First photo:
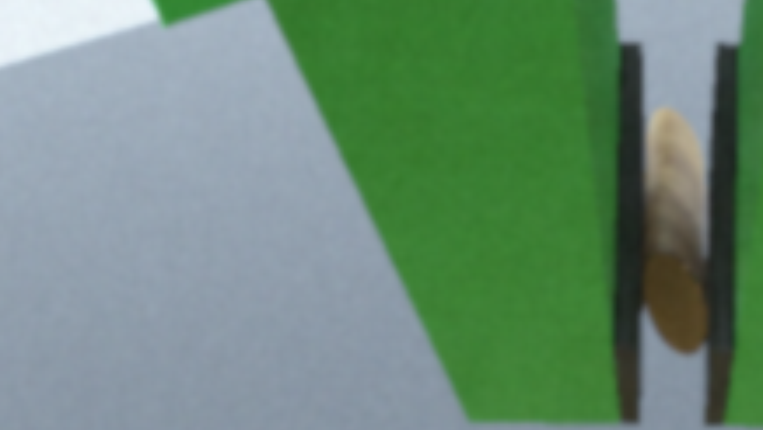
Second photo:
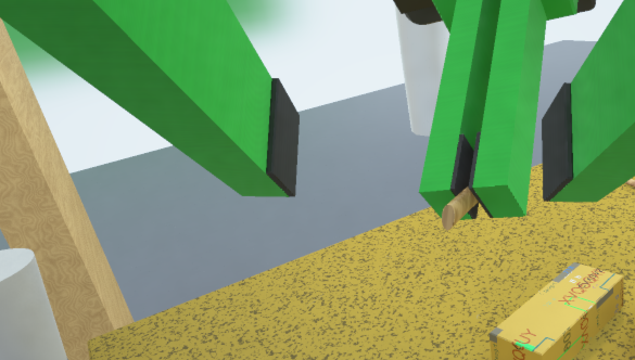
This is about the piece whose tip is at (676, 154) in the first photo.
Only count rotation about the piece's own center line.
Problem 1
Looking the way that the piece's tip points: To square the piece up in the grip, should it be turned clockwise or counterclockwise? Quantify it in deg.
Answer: Clockwise, 17.6°

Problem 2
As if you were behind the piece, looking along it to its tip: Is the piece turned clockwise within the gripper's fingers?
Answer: No

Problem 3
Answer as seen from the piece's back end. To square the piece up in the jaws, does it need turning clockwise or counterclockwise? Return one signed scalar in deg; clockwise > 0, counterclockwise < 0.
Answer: +17.6

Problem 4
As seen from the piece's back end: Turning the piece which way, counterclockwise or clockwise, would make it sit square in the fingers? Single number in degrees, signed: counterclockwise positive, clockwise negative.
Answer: -17.6

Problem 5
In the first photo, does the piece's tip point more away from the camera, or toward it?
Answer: Away
